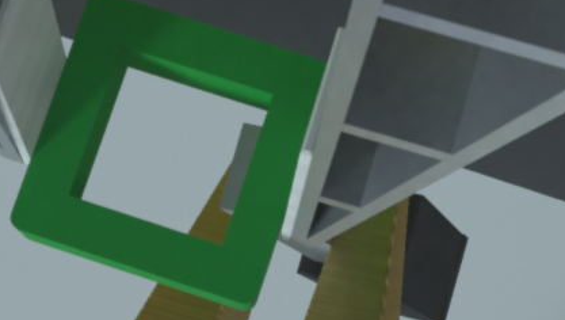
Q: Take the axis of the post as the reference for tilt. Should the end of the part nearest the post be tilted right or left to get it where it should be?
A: right

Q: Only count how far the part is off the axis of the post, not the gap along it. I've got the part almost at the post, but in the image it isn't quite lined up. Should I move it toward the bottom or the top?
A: top

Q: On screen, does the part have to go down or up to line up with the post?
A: Up

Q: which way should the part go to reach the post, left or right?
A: right

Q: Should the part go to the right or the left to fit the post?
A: It should go to the right.

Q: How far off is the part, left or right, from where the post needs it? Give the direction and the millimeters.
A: 10.1 mm left

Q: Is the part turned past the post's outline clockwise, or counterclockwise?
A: clockwise

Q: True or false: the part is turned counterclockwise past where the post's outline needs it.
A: False

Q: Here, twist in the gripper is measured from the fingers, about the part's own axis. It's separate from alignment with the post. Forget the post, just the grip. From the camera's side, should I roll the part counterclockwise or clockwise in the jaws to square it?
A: counterclockwise

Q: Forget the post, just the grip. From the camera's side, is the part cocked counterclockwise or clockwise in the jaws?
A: clockwise

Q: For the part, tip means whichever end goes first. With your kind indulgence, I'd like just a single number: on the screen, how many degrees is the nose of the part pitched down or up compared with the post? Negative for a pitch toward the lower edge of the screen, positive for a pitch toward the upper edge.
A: +2°

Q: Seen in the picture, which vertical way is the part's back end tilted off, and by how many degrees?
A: Down, 2°
